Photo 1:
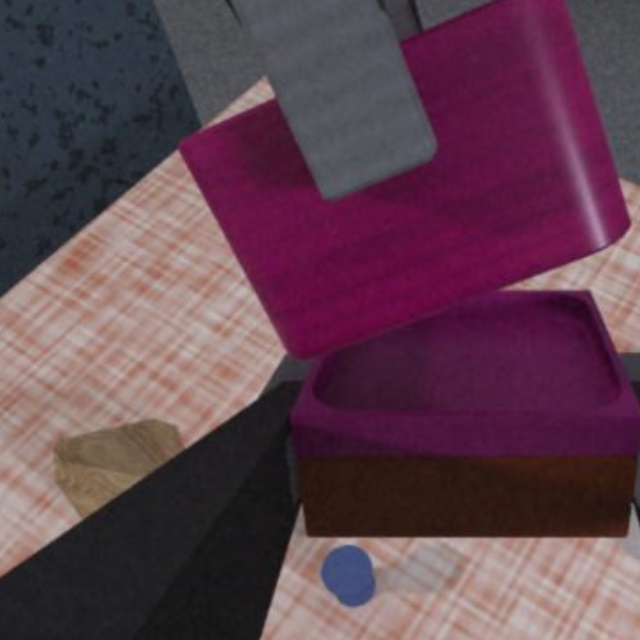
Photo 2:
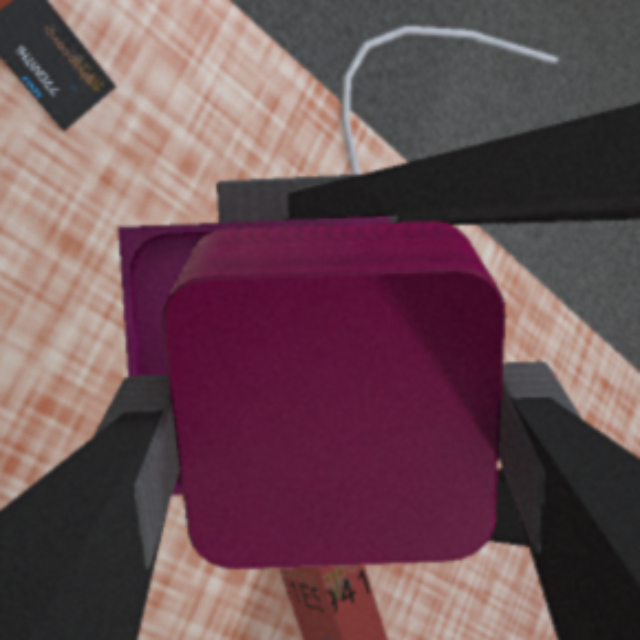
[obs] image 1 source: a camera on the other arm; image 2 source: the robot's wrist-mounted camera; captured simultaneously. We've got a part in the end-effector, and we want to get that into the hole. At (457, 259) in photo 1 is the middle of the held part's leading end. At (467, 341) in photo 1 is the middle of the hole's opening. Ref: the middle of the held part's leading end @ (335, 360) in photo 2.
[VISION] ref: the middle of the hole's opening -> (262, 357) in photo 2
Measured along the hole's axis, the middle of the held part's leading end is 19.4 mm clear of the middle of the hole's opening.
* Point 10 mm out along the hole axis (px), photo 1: (467, 288)
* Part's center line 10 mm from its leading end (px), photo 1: (432, 195)
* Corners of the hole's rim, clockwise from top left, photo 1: (350, 292), (584, 292), (632, 410), (302, 410)
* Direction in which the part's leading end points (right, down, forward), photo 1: [0.37, 0.85, 0.39]
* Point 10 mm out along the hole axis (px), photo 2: (261, 356)
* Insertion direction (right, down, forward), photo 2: [-0.07, -0.08, 0.99]
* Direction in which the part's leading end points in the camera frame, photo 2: [-0.02, -0.44, 0.90]
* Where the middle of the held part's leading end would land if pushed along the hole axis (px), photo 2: (328, 361)
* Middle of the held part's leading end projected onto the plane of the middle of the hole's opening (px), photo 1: (458, 374)
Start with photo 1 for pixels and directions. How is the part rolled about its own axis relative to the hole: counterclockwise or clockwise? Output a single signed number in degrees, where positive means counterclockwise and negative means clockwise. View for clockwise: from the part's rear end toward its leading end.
0
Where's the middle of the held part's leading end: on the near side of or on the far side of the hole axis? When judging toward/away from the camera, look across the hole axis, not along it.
Near side
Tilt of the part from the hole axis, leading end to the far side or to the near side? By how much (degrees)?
Near side, 4°
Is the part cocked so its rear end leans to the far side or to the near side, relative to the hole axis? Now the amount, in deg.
Far side, 4°
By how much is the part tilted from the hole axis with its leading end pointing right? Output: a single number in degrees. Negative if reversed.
+22
